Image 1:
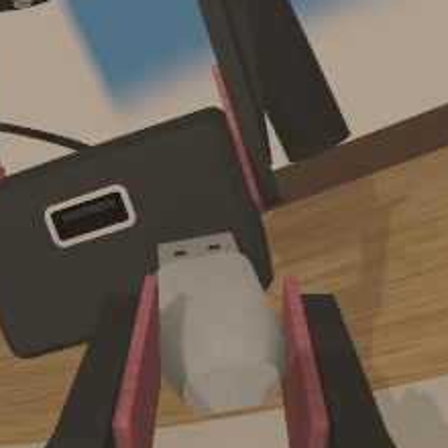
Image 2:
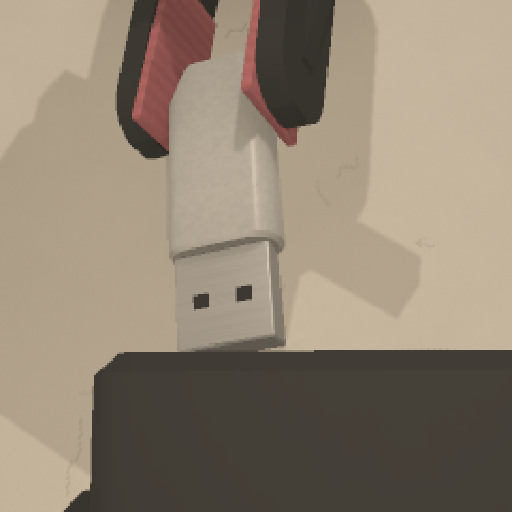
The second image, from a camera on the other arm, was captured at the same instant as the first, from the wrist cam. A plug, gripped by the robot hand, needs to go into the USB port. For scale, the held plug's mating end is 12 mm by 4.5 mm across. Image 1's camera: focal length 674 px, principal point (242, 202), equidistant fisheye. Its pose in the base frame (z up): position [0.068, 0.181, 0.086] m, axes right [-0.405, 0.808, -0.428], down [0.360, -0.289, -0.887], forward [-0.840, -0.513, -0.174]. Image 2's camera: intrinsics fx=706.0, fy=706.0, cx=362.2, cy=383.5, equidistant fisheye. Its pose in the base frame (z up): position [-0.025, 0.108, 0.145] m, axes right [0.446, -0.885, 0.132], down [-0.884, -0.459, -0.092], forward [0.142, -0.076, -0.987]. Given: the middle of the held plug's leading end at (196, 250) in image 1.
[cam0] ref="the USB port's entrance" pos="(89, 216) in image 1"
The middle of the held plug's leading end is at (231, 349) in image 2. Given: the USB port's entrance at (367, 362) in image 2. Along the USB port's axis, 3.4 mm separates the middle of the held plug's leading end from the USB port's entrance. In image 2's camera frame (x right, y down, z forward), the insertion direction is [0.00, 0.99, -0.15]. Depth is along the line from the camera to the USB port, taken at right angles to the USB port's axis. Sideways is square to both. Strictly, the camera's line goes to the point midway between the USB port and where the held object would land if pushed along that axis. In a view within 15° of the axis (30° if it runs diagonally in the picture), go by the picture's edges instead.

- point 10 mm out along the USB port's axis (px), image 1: (76, 233)
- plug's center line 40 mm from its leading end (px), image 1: (230, 382)
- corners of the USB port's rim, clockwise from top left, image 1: (49, 213), (119, 190), (130, 219), (60, 242)
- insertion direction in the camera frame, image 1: [-0.02, -0.24, 0.97]
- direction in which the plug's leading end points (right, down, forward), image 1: [-0.15, -0.29, 0.94]
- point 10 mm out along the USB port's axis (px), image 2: (366, 266)
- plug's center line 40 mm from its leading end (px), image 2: (220, 76)
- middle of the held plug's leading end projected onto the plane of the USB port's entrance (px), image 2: (231, 378)
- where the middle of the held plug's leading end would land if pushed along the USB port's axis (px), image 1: (197, 244)

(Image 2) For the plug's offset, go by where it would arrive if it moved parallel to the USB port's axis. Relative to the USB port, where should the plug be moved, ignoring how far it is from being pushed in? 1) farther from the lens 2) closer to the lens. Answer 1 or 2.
2

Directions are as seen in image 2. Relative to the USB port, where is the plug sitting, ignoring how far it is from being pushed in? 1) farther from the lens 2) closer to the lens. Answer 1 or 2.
1

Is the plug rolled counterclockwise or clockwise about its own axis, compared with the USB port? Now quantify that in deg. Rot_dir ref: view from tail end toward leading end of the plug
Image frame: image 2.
clockwise, 10 deg

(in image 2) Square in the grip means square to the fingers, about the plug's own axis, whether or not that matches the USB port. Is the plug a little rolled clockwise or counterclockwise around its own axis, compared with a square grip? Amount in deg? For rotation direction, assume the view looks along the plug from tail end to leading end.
counterclockwise, 8 deg

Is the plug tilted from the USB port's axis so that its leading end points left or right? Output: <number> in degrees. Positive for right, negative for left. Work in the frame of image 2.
6

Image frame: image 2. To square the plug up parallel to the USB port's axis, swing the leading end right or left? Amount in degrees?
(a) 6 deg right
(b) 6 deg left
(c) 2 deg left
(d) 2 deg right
b

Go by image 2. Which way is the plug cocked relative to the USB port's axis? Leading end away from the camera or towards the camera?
towards

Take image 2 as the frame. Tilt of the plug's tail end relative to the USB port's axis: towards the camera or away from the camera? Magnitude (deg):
away, 6 deg
